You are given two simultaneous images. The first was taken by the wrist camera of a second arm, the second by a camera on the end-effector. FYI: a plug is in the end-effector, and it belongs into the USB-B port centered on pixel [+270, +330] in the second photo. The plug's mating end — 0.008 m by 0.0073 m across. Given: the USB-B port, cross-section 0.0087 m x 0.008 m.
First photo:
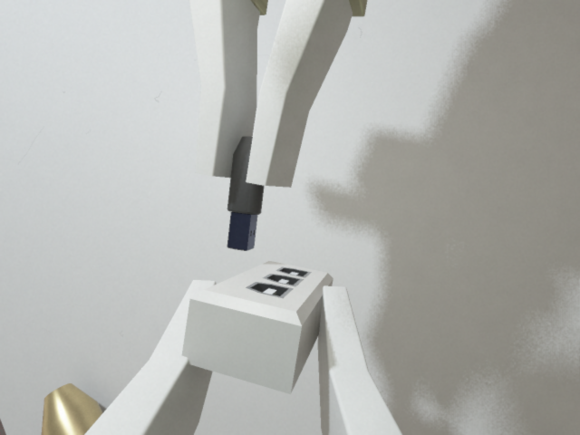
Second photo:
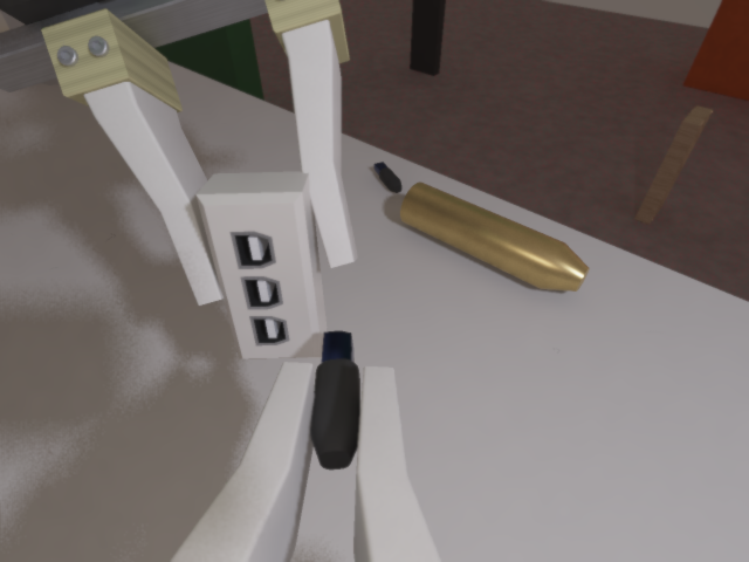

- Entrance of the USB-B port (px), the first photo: (293, 271)
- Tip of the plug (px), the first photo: (240, 248)
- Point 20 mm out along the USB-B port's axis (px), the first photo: (303, 209)
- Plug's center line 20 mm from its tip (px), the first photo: (246, 188)
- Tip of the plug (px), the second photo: (339, 341)
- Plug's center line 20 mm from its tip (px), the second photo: (337, 397)
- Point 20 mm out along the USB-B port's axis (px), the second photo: (254, 384)
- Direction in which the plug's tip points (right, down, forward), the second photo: [-0.04, -0.55, 0.84]
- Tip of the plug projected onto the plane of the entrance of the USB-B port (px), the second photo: (340, 332)
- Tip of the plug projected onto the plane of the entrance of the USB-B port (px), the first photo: (238, 259)
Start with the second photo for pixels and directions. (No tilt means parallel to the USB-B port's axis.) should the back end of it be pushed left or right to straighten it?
left
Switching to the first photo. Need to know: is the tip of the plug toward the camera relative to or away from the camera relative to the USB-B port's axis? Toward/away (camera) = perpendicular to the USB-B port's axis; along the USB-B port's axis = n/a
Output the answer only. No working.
Away
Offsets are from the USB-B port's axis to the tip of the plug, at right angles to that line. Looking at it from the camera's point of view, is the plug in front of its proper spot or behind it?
behind
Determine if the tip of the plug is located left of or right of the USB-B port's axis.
Left
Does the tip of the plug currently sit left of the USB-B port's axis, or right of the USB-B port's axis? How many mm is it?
18.3 mm left
